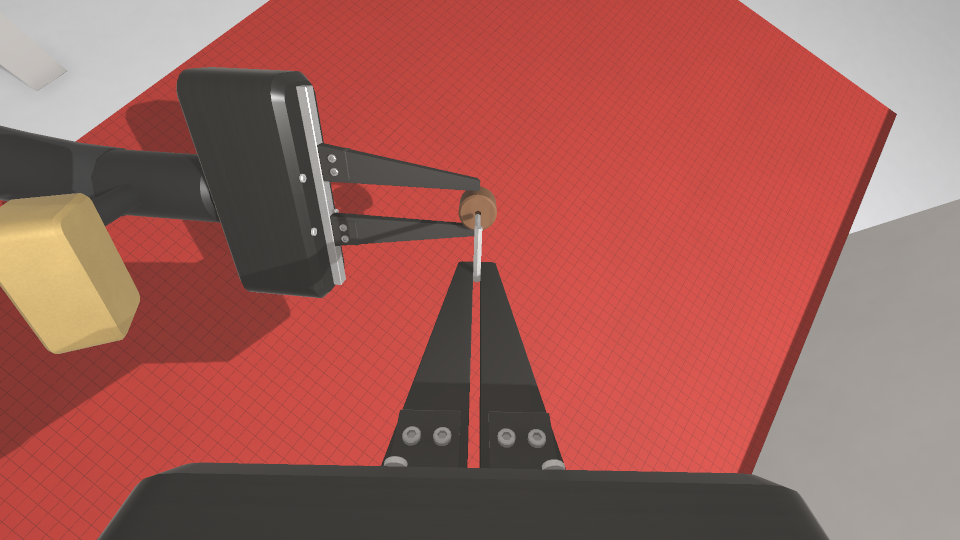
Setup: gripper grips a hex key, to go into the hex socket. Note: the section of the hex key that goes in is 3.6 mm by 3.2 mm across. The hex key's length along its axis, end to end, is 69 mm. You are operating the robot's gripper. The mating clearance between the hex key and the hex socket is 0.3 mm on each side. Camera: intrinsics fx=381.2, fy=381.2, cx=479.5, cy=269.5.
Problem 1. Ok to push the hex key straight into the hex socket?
Yes. It's lined up and straight, so push it straight in.

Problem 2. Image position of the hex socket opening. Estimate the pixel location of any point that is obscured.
(477, 213)

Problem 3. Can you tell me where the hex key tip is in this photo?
(477, 216)

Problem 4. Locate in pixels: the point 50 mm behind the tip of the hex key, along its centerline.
(477, 257)

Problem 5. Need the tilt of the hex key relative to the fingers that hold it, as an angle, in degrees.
4°

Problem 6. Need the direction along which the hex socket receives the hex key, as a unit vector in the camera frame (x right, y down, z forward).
[0.00, -0.51, 0.86]

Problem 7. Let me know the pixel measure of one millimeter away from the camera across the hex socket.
1.6

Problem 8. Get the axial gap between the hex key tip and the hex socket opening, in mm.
4 mm

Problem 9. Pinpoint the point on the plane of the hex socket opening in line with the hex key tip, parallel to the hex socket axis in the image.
(477, 213)

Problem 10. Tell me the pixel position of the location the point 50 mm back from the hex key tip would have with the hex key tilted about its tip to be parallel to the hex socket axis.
(477, 257)
